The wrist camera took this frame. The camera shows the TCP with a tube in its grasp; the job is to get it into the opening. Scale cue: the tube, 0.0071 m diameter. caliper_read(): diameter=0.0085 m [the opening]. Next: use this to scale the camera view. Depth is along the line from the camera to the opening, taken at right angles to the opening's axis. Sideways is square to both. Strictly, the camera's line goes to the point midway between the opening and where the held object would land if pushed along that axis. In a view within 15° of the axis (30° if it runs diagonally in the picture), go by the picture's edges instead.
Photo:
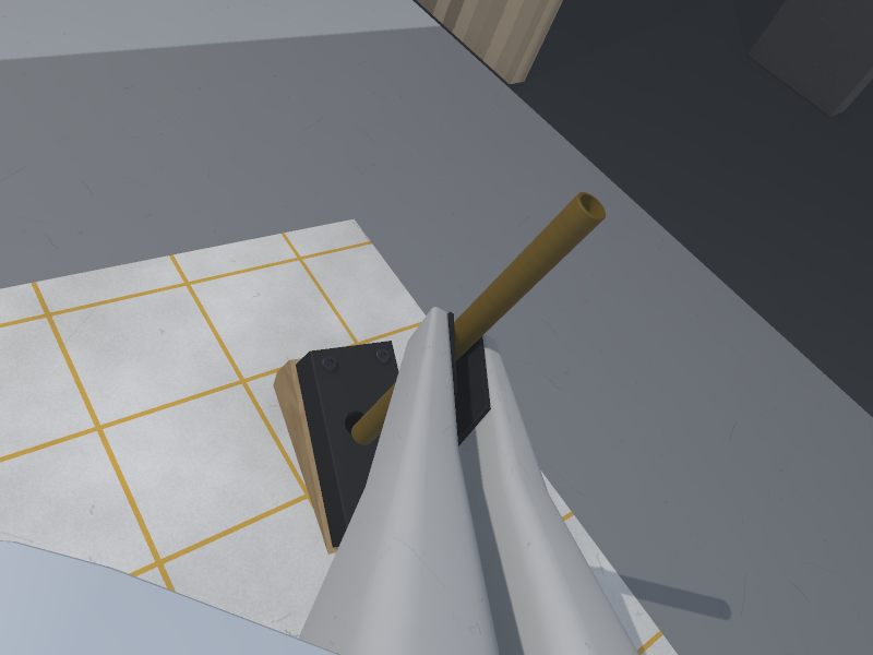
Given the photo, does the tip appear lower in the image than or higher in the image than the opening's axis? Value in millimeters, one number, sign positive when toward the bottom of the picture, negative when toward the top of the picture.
3.7
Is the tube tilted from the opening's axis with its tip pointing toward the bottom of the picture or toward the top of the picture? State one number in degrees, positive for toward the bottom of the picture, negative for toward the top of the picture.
11
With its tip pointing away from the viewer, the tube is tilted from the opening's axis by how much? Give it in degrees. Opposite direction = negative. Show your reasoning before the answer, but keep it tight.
Tip at [362, 434]
50 mm back along its center line: [449, 347]
If it were straight, that would be at [438, 397]
The difference has a component of 36.3 px away from the viewer
At about 3.53 px/mm, that's 36.3 / 3.53 = 10.3 mm
Its tail end leans asin(10.3 / 50) = 12° that way, so its tip points toward the viewer
Answer: -12
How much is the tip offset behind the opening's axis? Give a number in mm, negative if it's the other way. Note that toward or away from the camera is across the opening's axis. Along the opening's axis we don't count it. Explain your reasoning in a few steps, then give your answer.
Tip at [362, 434], opening at [357, 423]
Gap along the axis ≈ 28.5 mm
Pushed straight in, it lands at [331, 448]
Its miss has a component of 34.0 px toward the viewer
Scale that way ≈ 2.81 px/mm
Offset = 34.0 / 2.81 = 12.1 mm
Answer: -12.1
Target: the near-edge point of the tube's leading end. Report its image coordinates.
[353, 438]
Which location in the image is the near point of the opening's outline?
[346, 428]
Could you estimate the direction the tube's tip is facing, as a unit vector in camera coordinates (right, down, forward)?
[-0.50, 0.53, 0.68]
